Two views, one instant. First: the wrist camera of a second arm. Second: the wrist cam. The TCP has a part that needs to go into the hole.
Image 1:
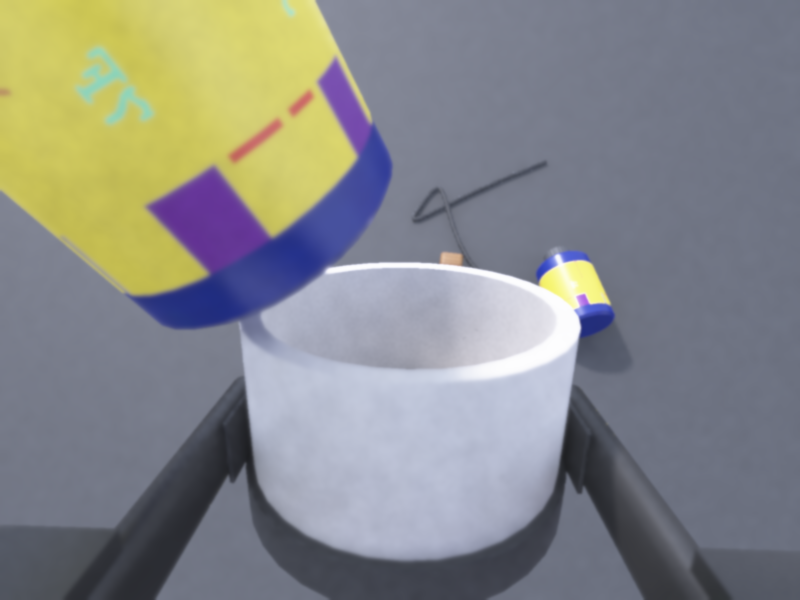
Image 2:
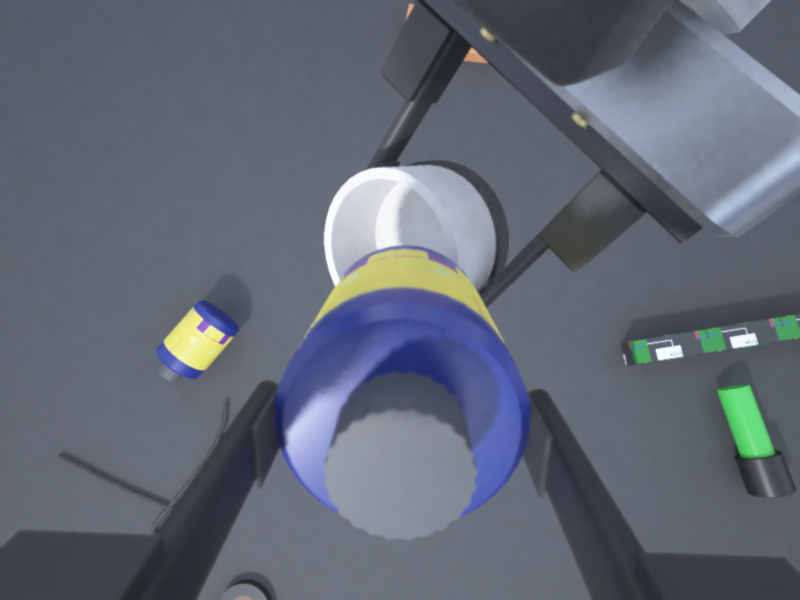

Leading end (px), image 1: (274, 230)
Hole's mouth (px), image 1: (408, 303)
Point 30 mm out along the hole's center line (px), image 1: (413, 110)
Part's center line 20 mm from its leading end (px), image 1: (188, 118)
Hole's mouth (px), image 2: (384, 254)
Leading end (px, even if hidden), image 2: (404, 318)
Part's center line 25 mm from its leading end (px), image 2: (403, 351)
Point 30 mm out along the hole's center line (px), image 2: (317, 273)
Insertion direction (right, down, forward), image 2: [0.58, -0.26, 0.77]
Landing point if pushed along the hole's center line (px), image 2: (426, 307)
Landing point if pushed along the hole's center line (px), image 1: (279, 297)
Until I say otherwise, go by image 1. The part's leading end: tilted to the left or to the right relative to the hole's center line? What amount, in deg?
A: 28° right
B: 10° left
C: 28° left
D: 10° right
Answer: A
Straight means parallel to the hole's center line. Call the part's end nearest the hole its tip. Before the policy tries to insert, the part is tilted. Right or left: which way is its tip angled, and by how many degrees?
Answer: Right, 28 degrees
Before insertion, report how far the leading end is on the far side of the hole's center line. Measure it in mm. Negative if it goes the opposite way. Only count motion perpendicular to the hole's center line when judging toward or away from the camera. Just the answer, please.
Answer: +4.5
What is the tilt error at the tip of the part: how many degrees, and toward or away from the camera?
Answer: 21° away from the camera
